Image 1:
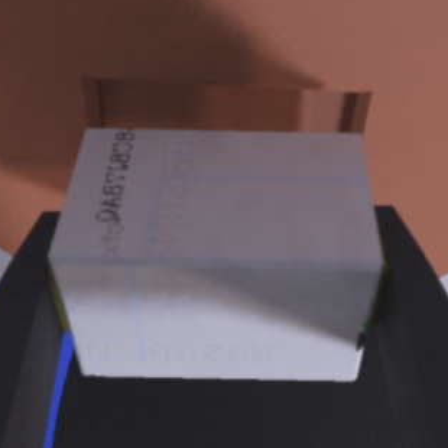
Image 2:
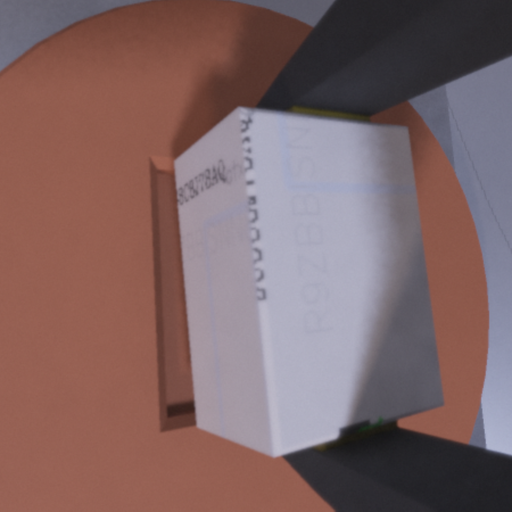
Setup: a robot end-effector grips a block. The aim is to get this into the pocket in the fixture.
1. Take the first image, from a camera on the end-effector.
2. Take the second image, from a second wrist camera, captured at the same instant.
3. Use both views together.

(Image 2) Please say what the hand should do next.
Twist the block 2° clockwise, as seen from its rear end. Then slide it straight in.

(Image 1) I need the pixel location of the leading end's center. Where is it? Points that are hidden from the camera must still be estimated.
(224, 191)

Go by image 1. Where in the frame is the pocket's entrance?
(224, 158)

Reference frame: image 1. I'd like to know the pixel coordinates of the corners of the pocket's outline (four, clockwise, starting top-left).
(93, 85), (359, 99), (334, 220), (108, 209)

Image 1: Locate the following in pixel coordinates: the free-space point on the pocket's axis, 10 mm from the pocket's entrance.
(222, 196)

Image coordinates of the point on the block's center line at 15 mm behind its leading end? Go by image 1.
(221, 256)

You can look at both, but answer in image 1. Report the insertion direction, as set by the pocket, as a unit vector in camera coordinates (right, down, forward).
[0.01, -0.66, 0.75]

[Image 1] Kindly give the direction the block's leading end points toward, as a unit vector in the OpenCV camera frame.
[0.01, -0.66, 0.75]

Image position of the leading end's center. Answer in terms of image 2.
(263, 283)

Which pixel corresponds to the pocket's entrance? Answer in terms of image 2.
(243, 285)

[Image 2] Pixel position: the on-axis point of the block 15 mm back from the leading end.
(304, 276)

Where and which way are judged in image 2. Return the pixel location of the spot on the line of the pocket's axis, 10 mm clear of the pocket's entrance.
(266, 281)

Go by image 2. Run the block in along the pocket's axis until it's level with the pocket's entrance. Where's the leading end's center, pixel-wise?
(243, 287)

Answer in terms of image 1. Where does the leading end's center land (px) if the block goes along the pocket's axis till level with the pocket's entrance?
(226, 159)

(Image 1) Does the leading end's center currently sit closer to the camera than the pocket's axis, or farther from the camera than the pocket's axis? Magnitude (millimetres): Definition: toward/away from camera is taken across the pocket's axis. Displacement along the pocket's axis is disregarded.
0 mm
